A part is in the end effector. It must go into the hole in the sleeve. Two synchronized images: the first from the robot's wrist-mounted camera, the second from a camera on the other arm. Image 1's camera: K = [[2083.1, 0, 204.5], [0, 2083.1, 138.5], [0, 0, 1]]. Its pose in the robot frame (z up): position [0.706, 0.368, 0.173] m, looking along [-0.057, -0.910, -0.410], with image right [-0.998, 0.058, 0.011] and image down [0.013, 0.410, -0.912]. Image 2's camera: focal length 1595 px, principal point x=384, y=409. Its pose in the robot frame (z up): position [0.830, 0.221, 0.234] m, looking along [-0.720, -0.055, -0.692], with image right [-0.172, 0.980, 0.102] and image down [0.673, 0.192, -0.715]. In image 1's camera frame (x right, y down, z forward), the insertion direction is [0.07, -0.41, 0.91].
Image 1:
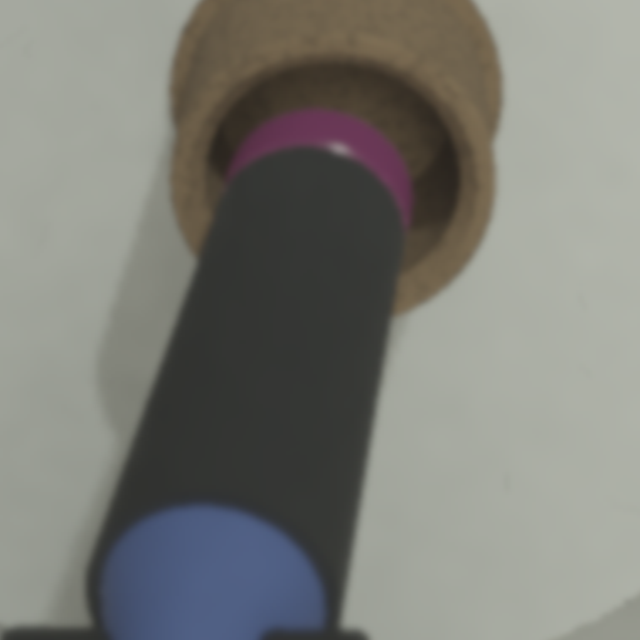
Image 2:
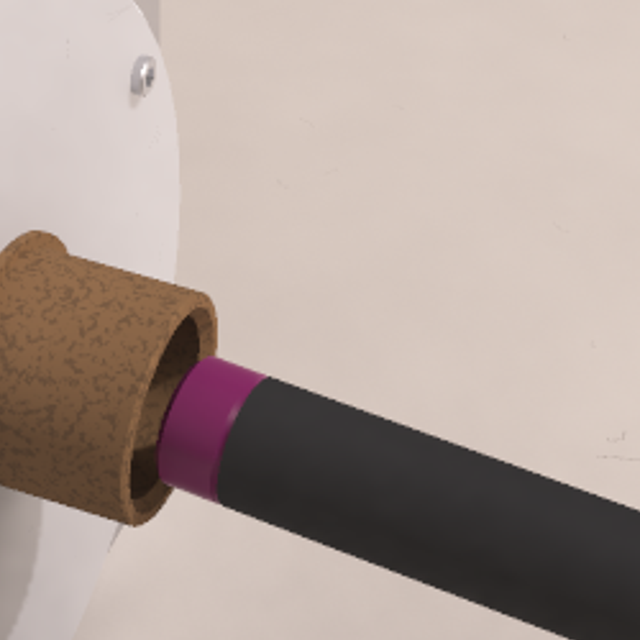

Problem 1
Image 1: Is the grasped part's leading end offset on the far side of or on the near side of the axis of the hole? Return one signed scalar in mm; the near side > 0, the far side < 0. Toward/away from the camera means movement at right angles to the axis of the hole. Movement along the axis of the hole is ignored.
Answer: 0.5
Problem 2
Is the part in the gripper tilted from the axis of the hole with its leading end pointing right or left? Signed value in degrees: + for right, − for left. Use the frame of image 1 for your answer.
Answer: 5
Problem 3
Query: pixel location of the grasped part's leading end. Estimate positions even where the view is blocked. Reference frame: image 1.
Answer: x=320, y=190
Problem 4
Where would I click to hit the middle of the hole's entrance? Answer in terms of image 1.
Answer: x=332, y=187
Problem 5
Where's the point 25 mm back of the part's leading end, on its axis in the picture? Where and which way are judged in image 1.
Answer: x=288, y=311
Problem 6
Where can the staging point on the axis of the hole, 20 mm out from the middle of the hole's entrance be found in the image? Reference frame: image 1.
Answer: x=328, y=281
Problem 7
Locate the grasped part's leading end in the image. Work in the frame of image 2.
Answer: x=184, y=417
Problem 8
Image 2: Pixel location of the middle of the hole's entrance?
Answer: x=173, y=410
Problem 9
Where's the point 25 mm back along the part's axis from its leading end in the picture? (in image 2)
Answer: x=356, y=482
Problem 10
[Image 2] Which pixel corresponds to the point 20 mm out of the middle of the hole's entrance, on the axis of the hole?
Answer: x=314, y=453
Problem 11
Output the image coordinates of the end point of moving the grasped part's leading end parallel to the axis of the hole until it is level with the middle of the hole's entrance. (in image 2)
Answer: x=170, y=413
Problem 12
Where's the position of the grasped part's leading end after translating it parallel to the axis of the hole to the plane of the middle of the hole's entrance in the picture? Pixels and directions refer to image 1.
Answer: x=320, y=182
